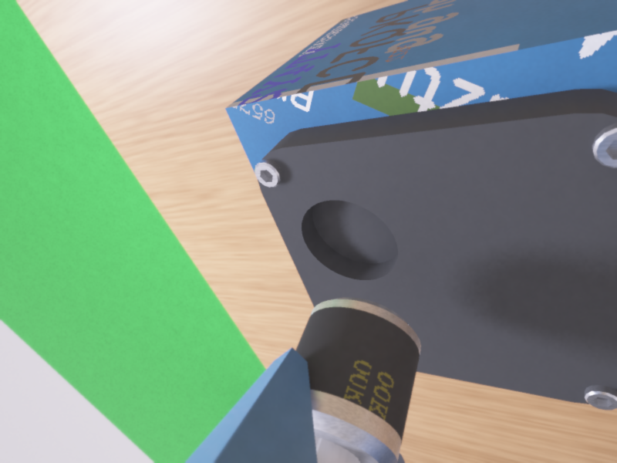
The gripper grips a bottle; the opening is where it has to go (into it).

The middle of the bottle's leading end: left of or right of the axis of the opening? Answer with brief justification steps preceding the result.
Leading end at x=366, y=325, opening at x=347, y=242
Gap along the axis ≈ 17.3 mm
Pushed straight in, it lands at x=390, y=270
Its miss has a component of 51.0 px right
Scale that way ≈ 4.25 px/mm
Offset = 51.0 / 4.25 = 12.0 mm
Answer: Right
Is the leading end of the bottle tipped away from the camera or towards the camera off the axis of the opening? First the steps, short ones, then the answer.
If it were straight, the bottle would be seen about 56° from end-on
It's seen about 60° from end-on
Its back end leans 60 - 56 = 4° away from the camera, so its leading end points towards the camera
Answer: Towards
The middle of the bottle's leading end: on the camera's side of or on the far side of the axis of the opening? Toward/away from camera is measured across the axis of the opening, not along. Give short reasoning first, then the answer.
Leading end at x=366, y=325, opening at x=347, y=242
Gap along the axis ≈ 17.3 mm
Pushed straight in, it lands at x=390, y=270
Its miss has a component of 4.9 px away from the camera
Scale that way ≈ 2.84 px/mm
Offset = 4.9 / 2.84 = 1.7 mm
Answer: Far side
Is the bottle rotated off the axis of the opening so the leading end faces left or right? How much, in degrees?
6° left
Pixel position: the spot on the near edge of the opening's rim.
x=362, y=207
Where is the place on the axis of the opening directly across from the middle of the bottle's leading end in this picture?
x=317, y=294
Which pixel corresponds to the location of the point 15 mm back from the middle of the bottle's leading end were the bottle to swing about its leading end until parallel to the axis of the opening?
x=338, y=387
